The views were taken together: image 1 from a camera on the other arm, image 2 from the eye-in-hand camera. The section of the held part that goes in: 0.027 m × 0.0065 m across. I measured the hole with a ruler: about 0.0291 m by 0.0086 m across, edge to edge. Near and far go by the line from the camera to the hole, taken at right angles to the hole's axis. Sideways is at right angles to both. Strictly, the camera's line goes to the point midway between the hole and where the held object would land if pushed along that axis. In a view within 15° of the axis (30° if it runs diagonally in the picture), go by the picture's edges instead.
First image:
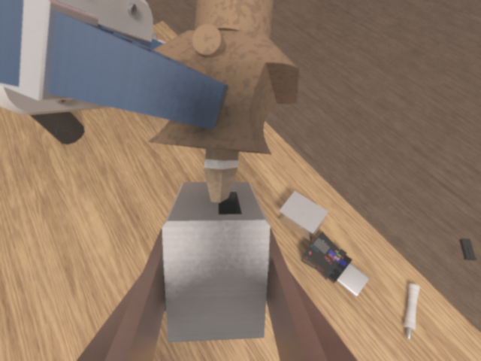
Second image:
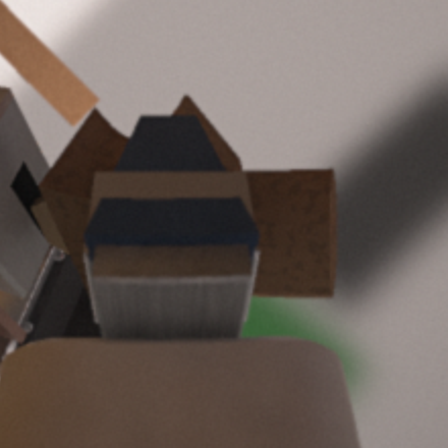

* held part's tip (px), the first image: (220, 199)
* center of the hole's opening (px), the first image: (228, 201)
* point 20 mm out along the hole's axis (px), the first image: (229, 153)
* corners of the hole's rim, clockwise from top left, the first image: (217, 191), (236, 191), (242, 214), (218, 214)
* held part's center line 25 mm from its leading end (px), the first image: (225, 135)
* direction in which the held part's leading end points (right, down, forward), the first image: [-0.08, 0.99, 0.09]
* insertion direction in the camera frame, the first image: [-0.02, 0.97, 0.25]
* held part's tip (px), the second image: (41, 221)
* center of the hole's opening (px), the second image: (34, 201)
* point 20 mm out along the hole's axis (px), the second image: (96, 216)
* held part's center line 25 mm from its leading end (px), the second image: (119, 228)
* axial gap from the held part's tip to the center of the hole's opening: 2.5 mm
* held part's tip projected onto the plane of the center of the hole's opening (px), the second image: (34, 219)
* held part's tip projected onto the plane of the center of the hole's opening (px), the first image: (220, 205)
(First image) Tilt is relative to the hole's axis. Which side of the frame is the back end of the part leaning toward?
Right
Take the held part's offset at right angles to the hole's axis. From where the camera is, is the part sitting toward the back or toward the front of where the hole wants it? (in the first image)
front
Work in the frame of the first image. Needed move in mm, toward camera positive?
-4.8 mm
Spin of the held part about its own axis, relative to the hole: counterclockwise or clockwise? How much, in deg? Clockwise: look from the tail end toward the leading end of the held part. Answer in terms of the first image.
15.7 degrees clockwise
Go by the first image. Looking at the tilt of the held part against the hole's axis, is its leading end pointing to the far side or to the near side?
near side
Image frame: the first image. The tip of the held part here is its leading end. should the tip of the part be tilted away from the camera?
yes
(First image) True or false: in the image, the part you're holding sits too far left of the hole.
True
